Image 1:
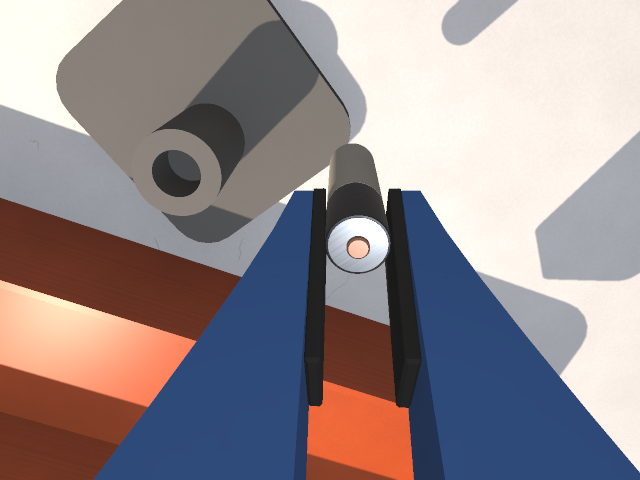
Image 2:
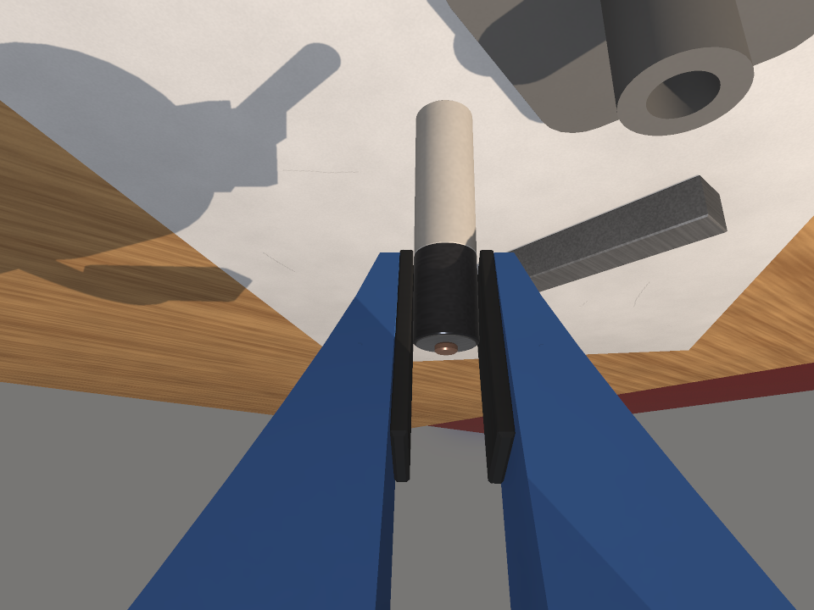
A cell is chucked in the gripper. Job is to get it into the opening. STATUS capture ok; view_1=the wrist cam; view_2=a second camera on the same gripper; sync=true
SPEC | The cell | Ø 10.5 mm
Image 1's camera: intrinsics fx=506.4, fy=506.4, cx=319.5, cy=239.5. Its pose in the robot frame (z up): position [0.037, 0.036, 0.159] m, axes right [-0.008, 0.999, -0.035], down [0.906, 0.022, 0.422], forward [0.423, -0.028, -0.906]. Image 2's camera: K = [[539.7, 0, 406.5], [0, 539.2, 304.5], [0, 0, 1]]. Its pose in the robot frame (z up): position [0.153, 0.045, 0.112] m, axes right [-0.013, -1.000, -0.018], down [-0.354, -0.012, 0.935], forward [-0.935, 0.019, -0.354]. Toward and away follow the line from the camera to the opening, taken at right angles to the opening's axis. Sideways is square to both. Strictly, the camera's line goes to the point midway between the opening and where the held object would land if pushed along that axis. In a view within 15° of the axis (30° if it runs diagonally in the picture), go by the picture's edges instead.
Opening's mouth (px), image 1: (176, 174)
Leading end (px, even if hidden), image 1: (351, 164)
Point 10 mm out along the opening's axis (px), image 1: (163, 187)
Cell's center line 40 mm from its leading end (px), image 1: (357, 235)
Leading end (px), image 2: (444, 118)
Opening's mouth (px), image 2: (682, 96)
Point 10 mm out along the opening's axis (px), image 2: (691, 142)
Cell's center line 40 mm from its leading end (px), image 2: (445, 320)
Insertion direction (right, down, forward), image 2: [0.02, -0.94, 0.35]
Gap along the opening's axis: 2.1 mm
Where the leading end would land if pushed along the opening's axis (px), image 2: (444, 109)
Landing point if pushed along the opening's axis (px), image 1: (351, 162)
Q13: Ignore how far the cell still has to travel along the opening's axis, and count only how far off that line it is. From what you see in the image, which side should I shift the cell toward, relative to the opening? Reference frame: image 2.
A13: The right
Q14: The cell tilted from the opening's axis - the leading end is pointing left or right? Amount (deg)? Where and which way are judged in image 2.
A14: 0°
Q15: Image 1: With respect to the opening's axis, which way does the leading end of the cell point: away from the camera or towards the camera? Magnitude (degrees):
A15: 0°
